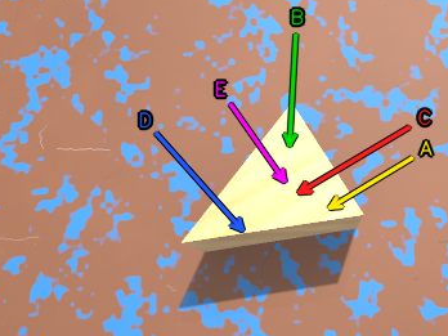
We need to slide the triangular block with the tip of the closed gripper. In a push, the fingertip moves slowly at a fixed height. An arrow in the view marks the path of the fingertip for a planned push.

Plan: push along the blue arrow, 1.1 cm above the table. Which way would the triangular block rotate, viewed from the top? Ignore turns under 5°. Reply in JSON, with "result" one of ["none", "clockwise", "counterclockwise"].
{"result": "counterclockwise"}
